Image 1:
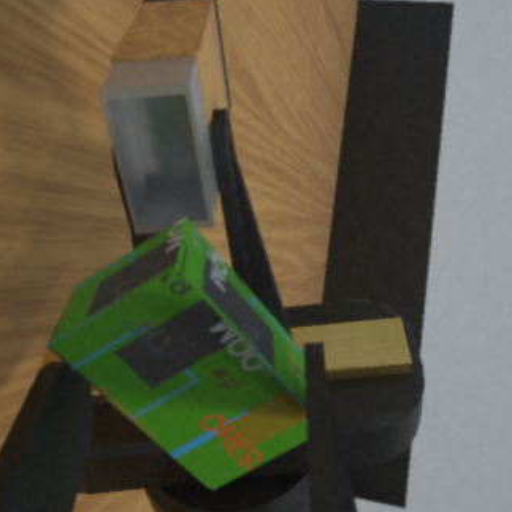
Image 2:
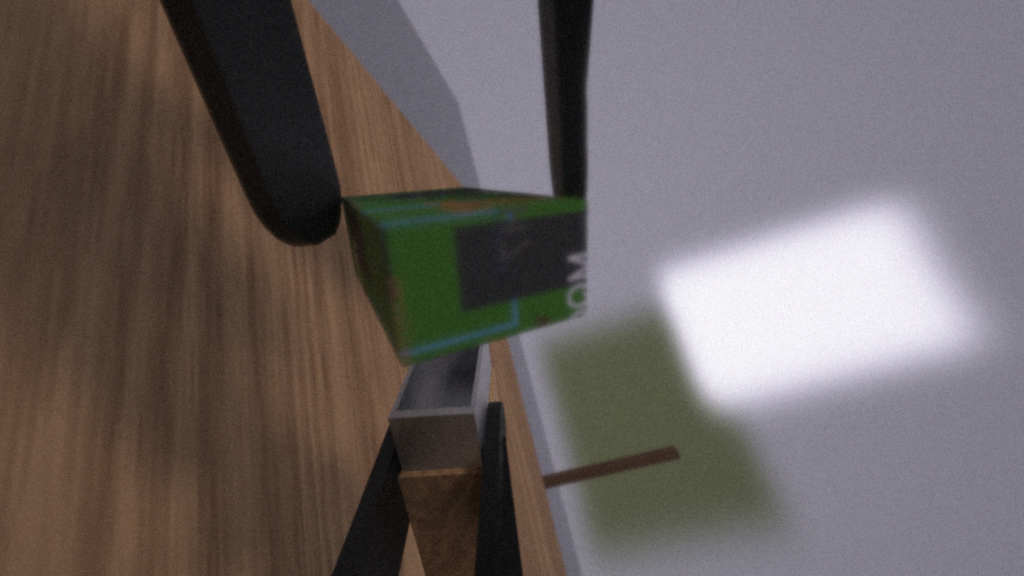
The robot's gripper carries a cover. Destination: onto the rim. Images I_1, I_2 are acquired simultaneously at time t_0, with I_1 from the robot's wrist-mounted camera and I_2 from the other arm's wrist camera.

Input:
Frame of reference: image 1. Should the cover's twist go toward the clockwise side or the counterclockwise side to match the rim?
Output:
clockwise
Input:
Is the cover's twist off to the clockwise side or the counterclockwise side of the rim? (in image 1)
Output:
counterclockwise
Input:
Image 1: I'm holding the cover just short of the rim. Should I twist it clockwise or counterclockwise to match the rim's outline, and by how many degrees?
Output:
Clockwise, 29 degrees.
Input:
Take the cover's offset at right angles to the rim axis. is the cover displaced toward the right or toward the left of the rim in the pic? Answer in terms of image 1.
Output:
toward the right
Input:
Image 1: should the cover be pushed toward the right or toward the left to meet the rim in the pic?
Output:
toward the left
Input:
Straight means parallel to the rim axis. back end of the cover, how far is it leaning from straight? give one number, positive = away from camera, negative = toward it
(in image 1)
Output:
-6°
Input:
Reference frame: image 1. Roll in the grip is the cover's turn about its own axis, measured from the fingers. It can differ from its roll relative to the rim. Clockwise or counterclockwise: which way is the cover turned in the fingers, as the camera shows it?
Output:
counterclockwise
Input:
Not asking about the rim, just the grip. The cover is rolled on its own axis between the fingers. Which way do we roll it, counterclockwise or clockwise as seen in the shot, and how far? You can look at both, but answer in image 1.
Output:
Clockwise, 29°
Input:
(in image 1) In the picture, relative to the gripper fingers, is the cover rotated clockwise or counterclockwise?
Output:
It's rotated counterclockwise.
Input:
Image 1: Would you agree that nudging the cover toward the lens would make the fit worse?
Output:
No
